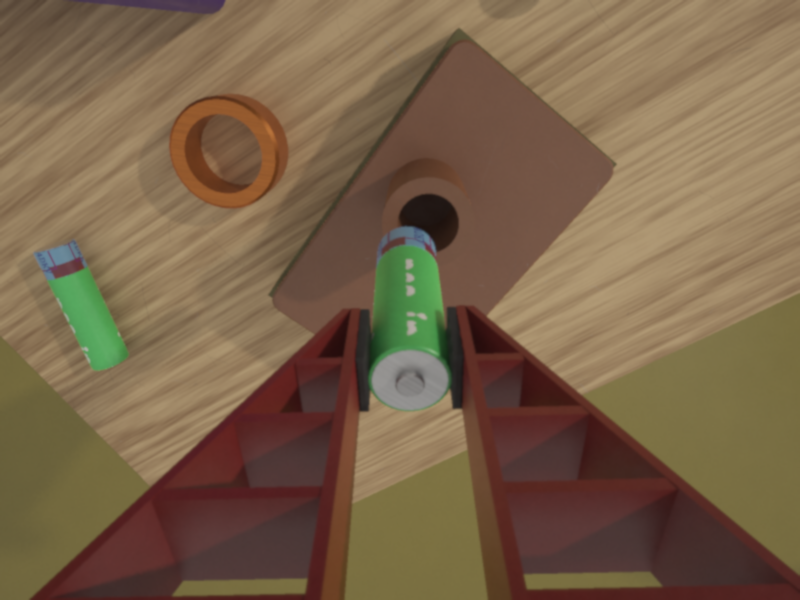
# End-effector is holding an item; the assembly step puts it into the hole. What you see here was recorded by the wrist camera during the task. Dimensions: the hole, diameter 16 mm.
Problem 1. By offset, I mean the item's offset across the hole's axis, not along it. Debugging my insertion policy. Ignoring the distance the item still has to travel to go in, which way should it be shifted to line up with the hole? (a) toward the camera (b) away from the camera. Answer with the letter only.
a
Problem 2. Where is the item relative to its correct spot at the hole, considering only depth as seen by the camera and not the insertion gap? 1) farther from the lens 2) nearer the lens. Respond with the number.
1
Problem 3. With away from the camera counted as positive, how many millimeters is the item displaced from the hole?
4.9 mm
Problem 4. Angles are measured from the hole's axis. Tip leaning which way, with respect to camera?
Toward the camera.
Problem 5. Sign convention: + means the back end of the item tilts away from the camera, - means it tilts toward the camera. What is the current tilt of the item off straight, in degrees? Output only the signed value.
+8
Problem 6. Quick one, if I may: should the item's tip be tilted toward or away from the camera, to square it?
Away
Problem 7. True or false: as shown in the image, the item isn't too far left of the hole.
False
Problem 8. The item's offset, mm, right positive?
-5.6 mm
